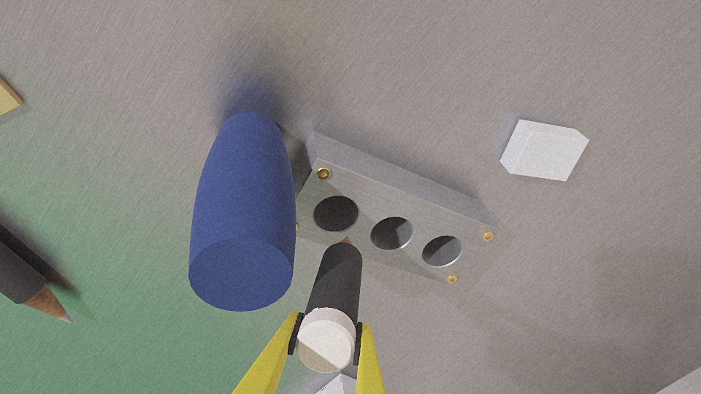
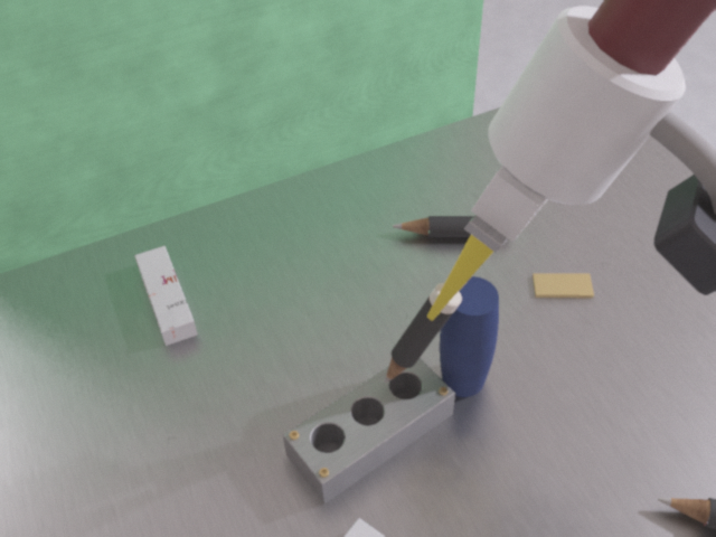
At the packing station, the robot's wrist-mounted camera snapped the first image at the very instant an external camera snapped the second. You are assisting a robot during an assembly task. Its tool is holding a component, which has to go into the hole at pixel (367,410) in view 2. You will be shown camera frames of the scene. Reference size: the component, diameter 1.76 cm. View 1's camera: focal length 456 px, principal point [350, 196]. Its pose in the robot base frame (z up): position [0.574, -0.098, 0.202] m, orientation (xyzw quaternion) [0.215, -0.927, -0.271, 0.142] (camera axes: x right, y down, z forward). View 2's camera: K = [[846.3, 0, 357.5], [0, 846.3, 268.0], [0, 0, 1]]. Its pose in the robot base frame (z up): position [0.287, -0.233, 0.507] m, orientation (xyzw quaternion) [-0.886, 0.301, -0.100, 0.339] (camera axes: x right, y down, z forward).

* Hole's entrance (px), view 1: [392, 234]
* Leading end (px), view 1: [347, 238]
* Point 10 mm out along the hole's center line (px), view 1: [396, 247]
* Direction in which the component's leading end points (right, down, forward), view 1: [0.06, -0.25, 0.97]
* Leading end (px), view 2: [385, 381]
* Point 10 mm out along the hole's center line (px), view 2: [367, 402]
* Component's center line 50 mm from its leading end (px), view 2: [416, 338]
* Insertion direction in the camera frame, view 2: [0.03, 0.66, 0.75]
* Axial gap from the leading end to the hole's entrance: 3.1 mm
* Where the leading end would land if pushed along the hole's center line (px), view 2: [385, 384]
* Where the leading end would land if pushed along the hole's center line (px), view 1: [346, 234]

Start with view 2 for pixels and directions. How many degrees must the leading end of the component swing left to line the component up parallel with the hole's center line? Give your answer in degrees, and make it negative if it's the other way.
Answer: -23

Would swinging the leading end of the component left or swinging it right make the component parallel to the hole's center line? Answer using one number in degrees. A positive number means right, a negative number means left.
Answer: +23

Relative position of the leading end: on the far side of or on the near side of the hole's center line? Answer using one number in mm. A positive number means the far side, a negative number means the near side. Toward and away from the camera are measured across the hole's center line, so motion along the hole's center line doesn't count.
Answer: +20.3

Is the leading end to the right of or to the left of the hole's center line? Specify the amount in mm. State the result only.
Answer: Right, 12.3 mm

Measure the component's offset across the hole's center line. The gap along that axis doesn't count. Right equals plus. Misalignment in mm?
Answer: 12.3 mm

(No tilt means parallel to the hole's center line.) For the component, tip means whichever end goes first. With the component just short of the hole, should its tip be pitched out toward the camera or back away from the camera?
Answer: Back away from the camera

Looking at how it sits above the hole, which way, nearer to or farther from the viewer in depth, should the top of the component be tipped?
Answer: Toward the viewer

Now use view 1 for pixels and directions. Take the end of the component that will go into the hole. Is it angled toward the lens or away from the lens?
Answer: Away from the lens

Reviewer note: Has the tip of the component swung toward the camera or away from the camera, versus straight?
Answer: The tip has swung 23° away from the camera.
